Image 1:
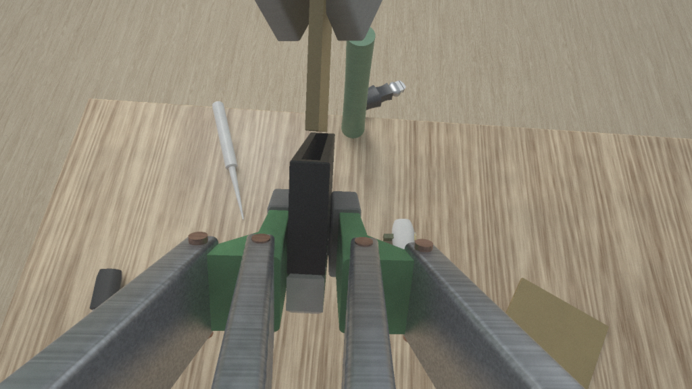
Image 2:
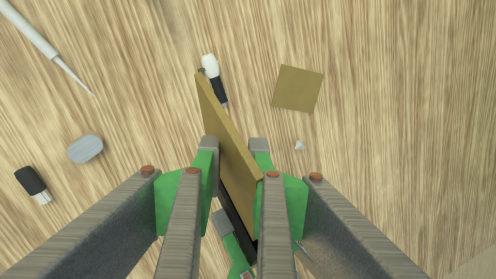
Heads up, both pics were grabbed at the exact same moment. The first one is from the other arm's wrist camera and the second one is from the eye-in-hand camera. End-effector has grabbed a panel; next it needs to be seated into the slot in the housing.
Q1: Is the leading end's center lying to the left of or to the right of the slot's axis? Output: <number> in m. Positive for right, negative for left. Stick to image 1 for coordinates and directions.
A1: 0.0001
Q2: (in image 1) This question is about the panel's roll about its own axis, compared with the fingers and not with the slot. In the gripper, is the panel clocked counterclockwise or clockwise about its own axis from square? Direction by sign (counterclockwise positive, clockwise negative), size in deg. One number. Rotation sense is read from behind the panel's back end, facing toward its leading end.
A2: 28
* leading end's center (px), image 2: [232, 194]
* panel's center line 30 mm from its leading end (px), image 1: [322, 36]
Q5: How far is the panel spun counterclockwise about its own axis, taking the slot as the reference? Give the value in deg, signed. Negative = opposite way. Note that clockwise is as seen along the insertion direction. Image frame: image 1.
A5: 0
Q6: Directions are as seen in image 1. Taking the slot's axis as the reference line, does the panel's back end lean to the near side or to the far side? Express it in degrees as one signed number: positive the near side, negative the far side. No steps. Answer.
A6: -6
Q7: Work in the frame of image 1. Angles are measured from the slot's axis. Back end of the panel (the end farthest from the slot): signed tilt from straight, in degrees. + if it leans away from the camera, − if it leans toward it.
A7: 6°
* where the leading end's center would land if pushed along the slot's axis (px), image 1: [318, 141]
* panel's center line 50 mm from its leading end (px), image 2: [228, 149]
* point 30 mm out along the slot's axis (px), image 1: [321, 44]
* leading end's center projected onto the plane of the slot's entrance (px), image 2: [232, 196]
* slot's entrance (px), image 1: [317, 143]
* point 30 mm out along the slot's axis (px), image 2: [237, 186]
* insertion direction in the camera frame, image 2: [-0.05, 0.49, 0.87]
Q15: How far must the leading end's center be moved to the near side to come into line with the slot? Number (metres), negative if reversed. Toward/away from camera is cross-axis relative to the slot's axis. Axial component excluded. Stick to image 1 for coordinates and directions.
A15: 0.0049
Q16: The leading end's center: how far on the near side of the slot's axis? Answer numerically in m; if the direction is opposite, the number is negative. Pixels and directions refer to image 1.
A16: -0.0049
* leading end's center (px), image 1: [318, 131]
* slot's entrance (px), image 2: [236, 203]
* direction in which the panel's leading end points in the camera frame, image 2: [0.00, 0.57, 0.82]
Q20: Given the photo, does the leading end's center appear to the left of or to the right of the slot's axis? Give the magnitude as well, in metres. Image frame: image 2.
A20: left, 0.0026 m
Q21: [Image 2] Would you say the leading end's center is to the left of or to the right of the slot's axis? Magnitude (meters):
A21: left, 0.0026 m
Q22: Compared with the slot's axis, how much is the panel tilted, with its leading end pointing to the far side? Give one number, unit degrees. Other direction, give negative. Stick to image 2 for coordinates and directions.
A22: -5
